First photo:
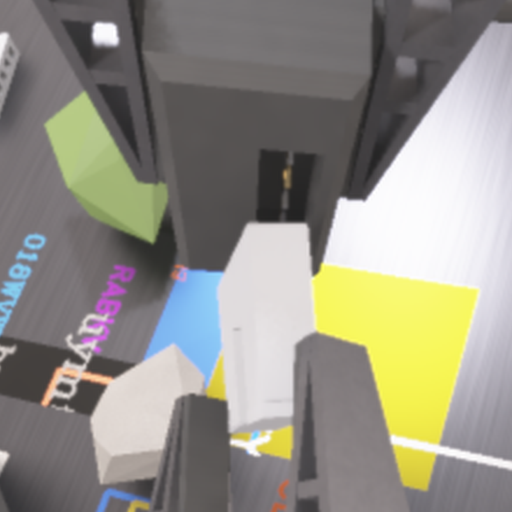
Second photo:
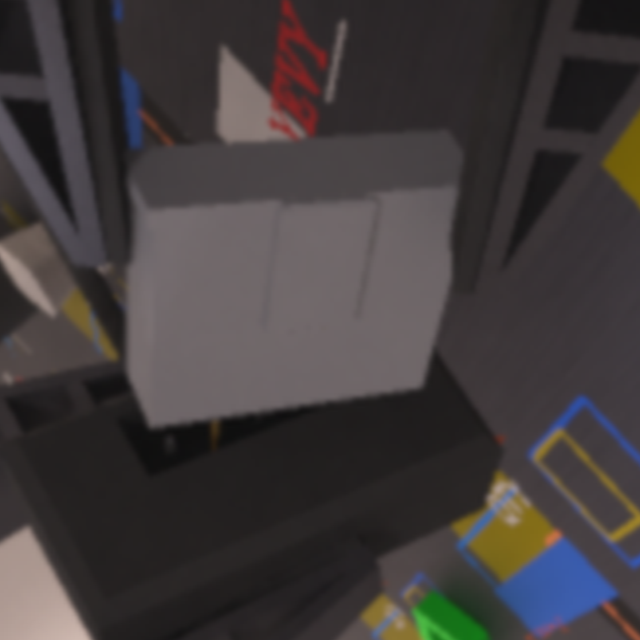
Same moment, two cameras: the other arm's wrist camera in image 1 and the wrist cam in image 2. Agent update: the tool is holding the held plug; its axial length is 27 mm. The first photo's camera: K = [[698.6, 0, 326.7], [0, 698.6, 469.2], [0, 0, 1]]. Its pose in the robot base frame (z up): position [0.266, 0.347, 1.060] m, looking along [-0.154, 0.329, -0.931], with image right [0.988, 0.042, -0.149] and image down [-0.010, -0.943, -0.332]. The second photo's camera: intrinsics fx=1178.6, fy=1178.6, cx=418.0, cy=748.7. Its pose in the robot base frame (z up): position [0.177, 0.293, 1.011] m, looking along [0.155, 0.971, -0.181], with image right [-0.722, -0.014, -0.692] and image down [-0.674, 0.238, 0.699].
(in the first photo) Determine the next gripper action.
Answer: Tilt the held plug's back end 7° left and 10° towards the camera, pivoting on its leading end. Twist it 9° counterclockwise, as seen from its back end. Shift the held plug 4.4 mm right. Then guide it straight in.

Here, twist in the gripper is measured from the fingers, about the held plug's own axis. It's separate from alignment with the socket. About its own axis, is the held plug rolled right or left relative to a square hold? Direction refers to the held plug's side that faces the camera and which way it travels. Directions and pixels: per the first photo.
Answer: left
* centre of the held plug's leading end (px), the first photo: [256, 258]
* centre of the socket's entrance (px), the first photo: [284, 215]
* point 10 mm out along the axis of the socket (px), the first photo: [283, 272]
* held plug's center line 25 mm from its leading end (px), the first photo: [269, 413]
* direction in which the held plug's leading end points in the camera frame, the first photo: [-0.08, -1.00, -0.01]
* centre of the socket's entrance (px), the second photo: [258, 397]
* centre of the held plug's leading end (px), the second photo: [279, 382]
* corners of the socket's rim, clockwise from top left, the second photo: [114, 418], [359, 322], [395, 377], [149, 477]
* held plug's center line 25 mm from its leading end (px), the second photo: [306, 185]
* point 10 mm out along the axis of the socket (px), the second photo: [258, 342]
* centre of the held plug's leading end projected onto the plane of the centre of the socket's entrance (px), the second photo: [278, 423]
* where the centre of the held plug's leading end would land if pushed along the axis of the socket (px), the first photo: [257, 214]

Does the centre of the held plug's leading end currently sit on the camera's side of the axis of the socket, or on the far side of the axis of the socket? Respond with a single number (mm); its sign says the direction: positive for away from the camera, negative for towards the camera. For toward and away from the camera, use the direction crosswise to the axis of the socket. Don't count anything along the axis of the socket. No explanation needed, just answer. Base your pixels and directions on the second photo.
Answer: -3.7

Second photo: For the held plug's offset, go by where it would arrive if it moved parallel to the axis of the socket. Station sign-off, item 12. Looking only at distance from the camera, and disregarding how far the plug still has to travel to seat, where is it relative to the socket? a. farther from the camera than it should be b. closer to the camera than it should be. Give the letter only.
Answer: b
